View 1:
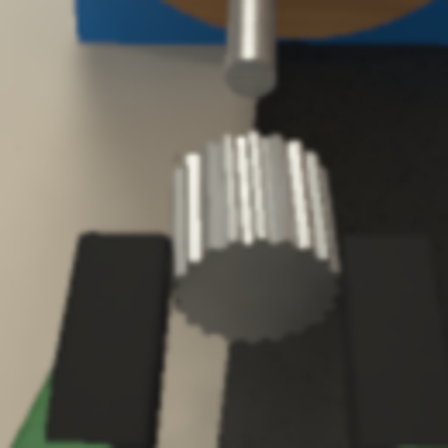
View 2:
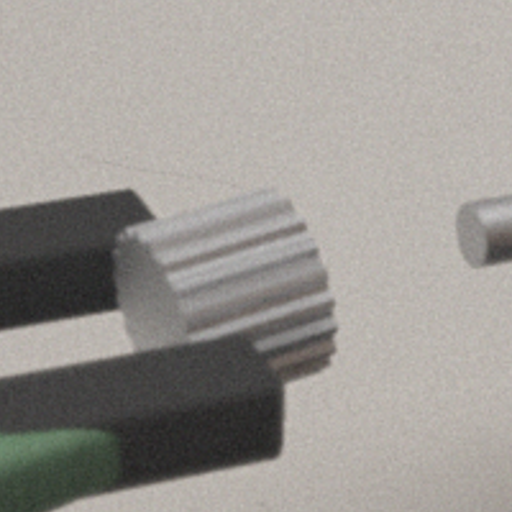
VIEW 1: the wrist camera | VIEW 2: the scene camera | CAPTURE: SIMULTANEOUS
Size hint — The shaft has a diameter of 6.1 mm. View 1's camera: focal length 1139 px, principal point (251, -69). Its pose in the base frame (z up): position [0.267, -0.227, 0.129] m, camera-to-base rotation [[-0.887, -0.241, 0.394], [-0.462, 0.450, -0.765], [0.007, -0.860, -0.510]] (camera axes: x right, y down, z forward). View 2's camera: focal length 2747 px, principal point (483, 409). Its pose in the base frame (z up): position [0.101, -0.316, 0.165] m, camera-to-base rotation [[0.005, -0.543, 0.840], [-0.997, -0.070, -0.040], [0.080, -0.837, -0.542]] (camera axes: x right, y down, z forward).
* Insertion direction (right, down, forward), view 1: [0.01, -0.51, 0.86]
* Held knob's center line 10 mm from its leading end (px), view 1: (254, 264)
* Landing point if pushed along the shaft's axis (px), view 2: (470, 248)

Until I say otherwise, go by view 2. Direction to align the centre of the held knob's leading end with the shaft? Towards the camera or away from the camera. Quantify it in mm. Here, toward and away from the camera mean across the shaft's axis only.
1 mm towards
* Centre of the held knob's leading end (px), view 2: (292, 280)
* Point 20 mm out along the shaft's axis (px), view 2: (264, 271)
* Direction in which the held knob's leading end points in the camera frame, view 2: [0.86, -0.30, 0.41]
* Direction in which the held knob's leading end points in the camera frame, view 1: [-0.06, -0.60, 0.80]
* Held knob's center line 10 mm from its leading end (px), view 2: (189, 313)
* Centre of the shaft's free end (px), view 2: (470, 235)

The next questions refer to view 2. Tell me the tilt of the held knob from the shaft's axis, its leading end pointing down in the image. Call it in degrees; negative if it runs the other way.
-7

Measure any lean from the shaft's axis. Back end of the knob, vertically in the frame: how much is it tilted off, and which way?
7°, down
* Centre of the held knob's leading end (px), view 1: (249, 187)
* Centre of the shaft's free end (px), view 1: (250, 77)
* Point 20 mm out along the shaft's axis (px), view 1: (248, 196)

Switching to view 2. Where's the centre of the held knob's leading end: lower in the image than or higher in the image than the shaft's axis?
Lower

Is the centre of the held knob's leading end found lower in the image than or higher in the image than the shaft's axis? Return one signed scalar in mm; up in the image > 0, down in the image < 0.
-1
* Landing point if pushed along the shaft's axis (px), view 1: (251, 86)

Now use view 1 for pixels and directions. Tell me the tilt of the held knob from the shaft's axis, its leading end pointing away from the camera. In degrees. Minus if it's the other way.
-6

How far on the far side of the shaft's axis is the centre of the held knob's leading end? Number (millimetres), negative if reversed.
1
